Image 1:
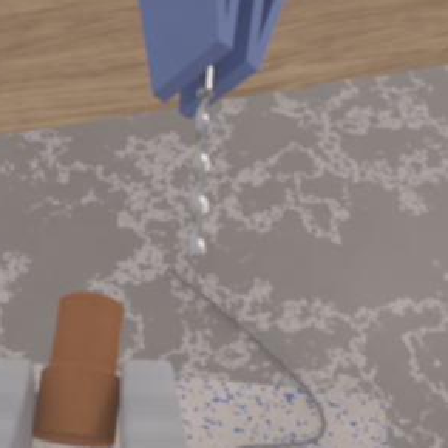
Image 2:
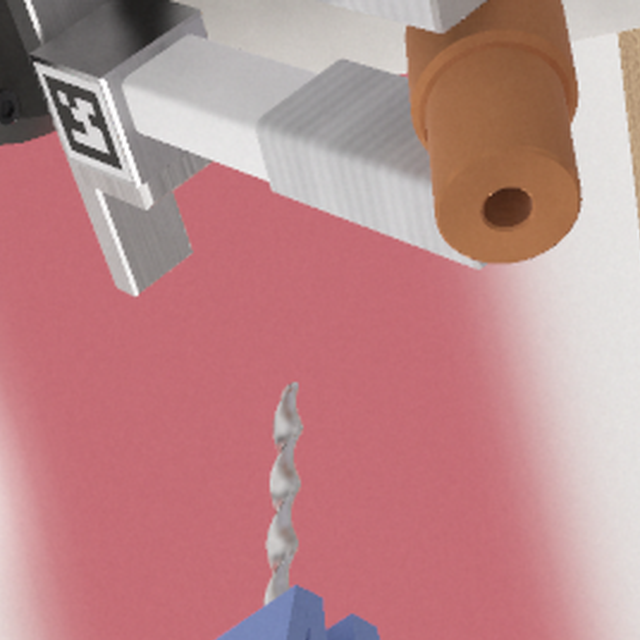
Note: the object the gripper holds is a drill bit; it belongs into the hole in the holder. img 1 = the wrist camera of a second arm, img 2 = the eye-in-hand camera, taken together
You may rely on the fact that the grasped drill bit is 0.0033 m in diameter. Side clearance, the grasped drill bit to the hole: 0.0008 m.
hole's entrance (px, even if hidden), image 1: (91, 304)
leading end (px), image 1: (196, 256)
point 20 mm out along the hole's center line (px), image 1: (102, 223)
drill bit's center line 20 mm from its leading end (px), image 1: (201, 154)
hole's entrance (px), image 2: (508, 209)
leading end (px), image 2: (289, 391)
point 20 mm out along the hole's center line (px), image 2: (527, 354)
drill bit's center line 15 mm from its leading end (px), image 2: (285, 492)
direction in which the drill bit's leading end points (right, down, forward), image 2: [0.03, -0.81, 0.59]
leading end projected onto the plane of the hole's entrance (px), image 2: (289, 387)
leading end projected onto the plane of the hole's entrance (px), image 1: (195, 259)
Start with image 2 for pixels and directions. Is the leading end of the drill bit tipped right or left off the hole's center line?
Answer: right
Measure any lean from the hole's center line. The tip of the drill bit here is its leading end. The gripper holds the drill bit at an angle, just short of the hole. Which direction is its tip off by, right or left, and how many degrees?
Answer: Right, 1.9 degrees
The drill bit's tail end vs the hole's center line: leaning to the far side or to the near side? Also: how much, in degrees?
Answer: 1.4° to the near side
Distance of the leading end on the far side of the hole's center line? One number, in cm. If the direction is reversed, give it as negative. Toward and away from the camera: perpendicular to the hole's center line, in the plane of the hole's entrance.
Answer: 2.22
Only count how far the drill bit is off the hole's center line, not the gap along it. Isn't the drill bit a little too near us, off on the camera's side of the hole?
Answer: No
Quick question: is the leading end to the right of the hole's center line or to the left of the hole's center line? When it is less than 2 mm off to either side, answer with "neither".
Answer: left
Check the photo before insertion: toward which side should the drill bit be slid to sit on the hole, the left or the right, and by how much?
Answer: The right, 23.9 mm
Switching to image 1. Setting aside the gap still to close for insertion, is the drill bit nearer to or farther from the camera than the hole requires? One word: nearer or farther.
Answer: nearer
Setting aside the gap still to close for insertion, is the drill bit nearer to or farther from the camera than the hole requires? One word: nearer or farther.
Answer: nearer
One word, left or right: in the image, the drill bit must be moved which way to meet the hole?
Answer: left
